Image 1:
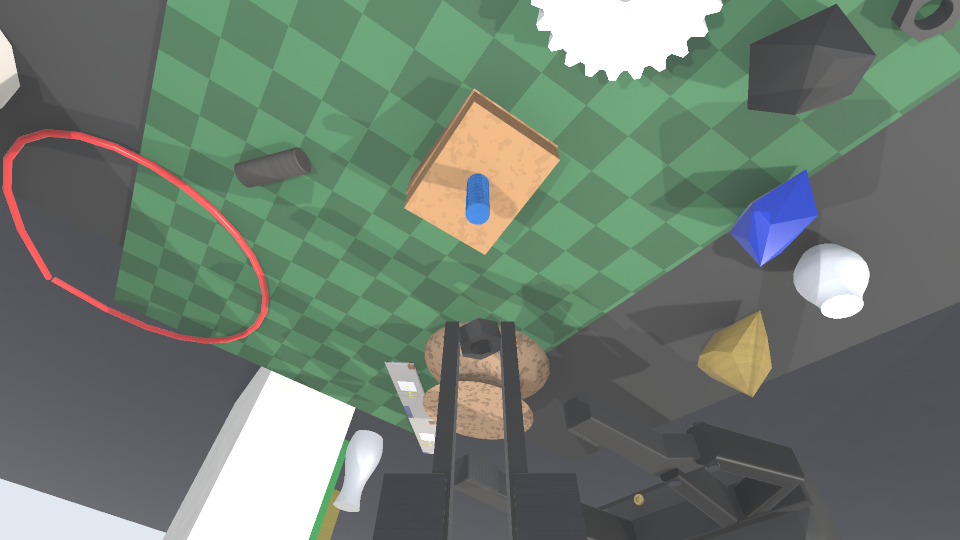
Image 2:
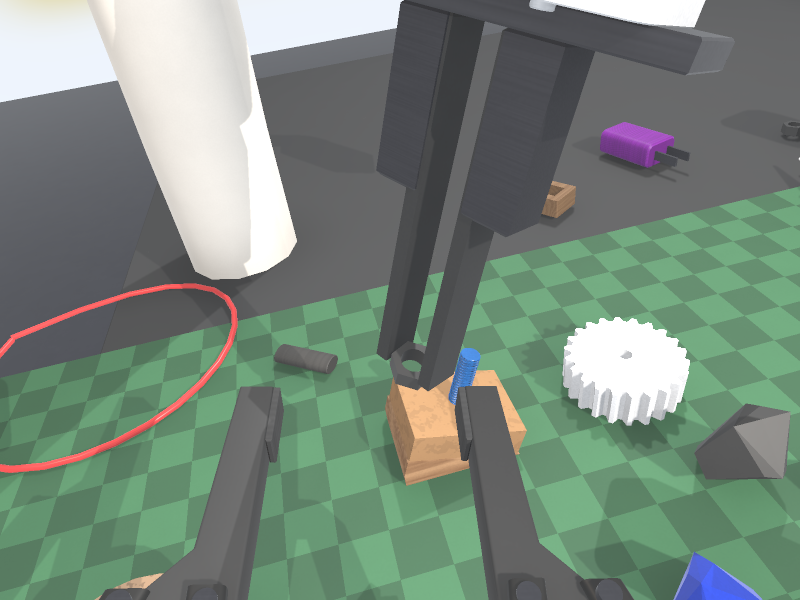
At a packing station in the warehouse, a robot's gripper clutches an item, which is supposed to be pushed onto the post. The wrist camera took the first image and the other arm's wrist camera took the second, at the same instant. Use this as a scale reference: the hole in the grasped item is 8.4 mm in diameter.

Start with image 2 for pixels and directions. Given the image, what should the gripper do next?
Swing the item's rear end 3 deg to the left and 18 deg away from the viewer, pivoting on its leading end. Shift the item 18.7 mm to the right and 32.8 mm away from the viewer. Then push it straight on.
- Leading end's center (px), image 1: (477, 330)
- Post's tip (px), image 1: (477, 214)
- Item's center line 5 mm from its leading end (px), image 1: (480, 342)
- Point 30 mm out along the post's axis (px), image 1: (477, 264)
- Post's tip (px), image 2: (470, 353)
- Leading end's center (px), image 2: (411, 371)
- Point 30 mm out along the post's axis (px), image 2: (490, 288)
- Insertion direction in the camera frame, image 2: [-0.15, 0.82, 0.55]
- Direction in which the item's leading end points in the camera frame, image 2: [-0.12, 0.60, 0.79]
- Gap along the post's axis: 11.3 mm
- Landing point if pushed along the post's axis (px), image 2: (405, 396)
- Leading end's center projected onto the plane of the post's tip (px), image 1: (478, 310)
